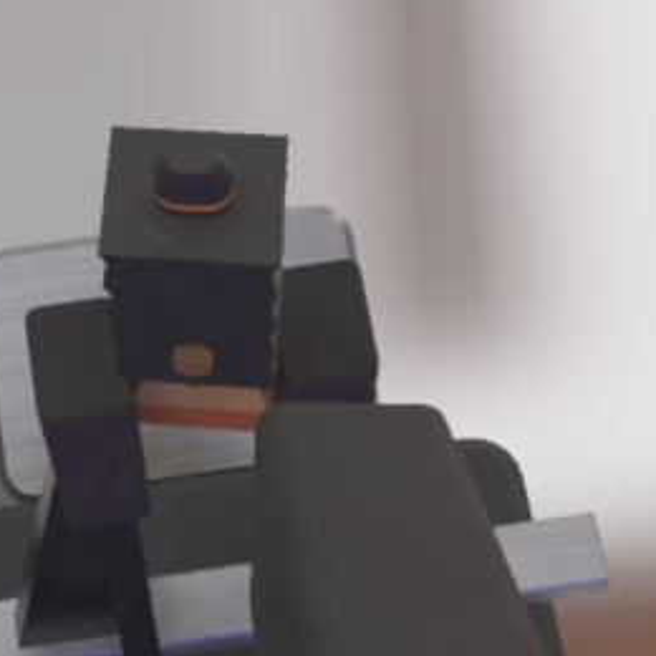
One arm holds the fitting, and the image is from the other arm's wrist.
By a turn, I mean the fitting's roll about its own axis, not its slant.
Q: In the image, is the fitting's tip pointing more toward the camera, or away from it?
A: toward

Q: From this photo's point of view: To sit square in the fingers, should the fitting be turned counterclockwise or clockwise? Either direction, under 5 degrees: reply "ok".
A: counterclockwise

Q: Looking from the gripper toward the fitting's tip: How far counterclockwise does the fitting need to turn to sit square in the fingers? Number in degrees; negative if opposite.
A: -13
